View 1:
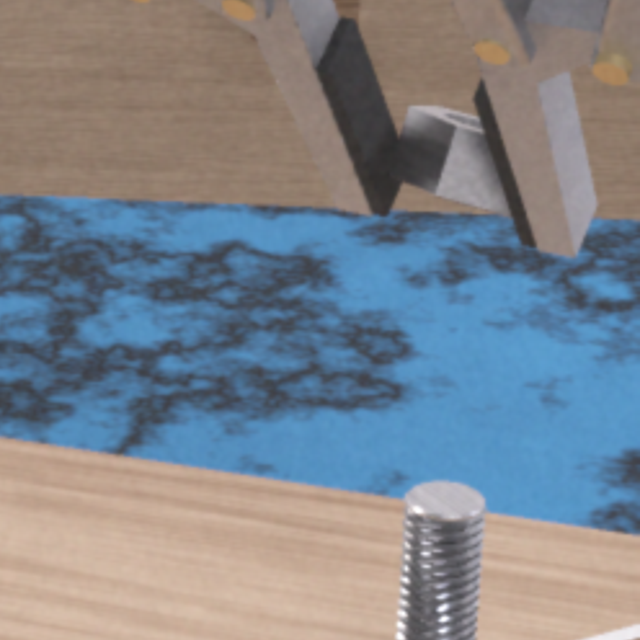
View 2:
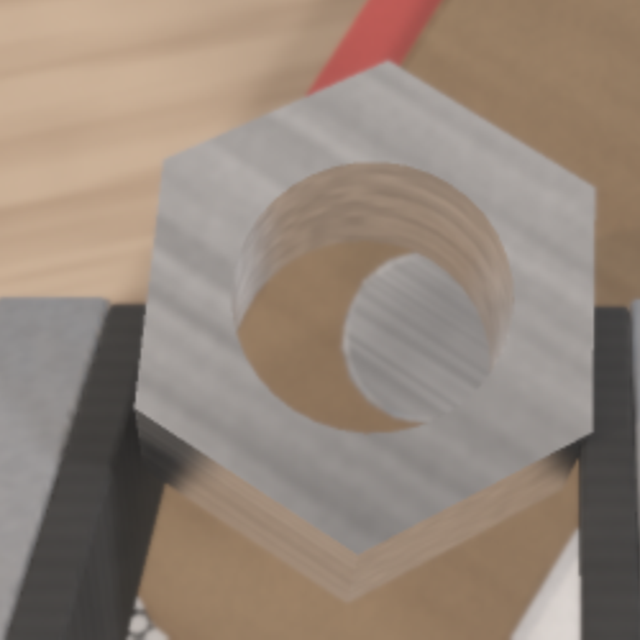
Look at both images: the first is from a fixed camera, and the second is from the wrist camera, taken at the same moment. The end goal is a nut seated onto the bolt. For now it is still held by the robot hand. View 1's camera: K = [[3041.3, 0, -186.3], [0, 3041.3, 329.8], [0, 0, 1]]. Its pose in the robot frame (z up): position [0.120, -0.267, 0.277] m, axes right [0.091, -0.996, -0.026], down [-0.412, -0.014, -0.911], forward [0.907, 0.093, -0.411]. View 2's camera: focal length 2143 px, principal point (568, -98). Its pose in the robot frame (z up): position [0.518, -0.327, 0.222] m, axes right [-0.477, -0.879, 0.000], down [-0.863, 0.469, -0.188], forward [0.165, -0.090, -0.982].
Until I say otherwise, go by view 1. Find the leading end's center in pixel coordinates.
(464, 196)
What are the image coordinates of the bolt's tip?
(445, 498)
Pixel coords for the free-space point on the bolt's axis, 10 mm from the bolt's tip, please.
(449, 437)
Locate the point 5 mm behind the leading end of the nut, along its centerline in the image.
(475, 162)
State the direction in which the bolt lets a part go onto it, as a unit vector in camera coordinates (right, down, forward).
[0.03, 0.91, 0.41]
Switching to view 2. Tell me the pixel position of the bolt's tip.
(426, 337)
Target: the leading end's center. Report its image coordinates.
(362, 363)
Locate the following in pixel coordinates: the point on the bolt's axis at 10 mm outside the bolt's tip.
(416, 339)
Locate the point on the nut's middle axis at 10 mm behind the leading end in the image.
(373, 294)
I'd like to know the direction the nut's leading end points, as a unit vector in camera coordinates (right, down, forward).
[-0.13, 0.48, 0.87]
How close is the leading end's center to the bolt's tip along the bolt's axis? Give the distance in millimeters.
48 mm
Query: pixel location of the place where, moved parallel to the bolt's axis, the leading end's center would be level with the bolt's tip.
(426, 347)
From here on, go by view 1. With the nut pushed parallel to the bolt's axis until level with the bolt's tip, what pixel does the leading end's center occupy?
(443, 500)
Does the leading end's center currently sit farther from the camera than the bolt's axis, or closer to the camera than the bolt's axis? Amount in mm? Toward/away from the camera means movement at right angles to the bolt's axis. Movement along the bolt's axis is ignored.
1 mm closer
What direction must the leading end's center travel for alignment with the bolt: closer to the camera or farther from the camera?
Farther
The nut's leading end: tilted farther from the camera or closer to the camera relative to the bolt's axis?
Closer
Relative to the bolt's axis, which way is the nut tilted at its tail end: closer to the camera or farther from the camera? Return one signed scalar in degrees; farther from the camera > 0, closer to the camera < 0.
+14
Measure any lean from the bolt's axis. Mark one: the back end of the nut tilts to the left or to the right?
right
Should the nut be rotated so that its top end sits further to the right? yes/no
no
